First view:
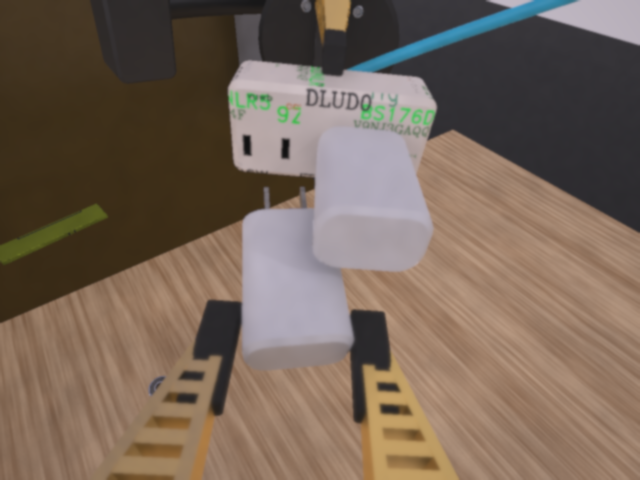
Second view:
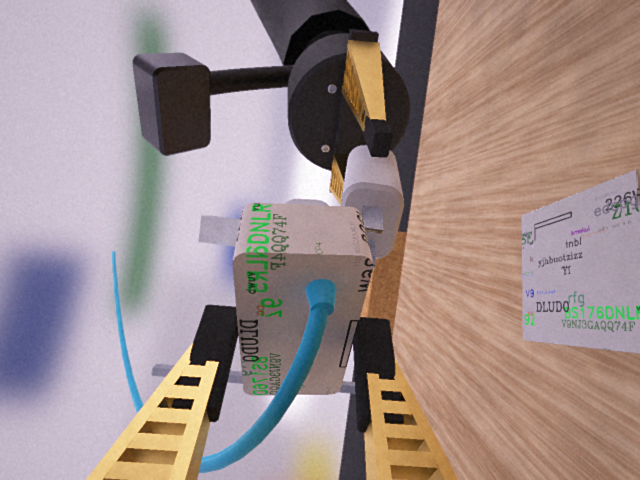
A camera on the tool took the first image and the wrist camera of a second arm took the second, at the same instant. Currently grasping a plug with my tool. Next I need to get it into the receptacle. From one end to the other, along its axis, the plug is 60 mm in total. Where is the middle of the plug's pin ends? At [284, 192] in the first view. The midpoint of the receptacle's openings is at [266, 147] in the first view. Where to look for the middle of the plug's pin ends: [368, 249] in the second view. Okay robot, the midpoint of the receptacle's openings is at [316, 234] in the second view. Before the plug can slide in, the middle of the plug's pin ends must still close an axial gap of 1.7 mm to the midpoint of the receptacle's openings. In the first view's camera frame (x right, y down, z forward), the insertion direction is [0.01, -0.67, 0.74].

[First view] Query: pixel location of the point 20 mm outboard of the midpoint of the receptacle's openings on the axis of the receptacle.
[257, 180]
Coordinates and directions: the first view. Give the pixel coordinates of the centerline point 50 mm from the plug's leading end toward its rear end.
[295, 321]
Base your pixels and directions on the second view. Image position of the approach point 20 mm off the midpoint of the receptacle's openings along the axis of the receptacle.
[313, 195]
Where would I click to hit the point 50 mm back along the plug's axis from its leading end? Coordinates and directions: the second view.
[368, 185]
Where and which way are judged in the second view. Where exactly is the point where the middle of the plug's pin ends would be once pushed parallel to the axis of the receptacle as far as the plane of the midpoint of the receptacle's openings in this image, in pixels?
[369, 253]
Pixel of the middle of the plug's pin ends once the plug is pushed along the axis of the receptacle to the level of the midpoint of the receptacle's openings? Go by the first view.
[284, 189]
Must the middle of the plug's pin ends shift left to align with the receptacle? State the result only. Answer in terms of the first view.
Yes
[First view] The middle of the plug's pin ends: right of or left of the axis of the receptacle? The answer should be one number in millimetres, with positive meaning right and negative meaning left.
9.0
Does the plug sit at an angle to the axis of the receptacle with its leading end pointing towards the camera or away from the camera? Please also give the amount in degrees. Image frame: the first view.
Towards, 9.3 degrees
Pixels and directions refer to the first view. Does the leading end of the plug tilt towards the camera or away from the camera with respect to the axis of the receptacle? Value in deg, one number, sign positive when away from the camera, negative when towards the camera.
-9.3
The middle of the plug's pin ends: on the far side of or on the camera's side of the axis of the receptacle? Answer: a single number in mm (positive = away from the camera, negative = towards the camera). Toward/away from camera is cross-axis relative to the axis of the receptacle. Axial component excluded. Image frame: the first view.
15.2
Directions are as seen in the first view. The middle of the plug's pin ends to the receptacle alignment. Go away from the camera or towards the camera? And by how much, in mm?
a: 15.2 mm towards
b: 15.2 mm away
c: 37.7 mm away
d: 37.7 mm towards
a
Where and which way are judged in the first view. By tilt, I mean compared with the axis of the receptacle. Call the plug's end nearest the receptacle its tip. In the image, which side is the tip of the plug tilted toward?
Left
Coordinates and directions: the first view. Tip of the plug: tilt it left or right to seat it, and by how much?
Right by 10.5°
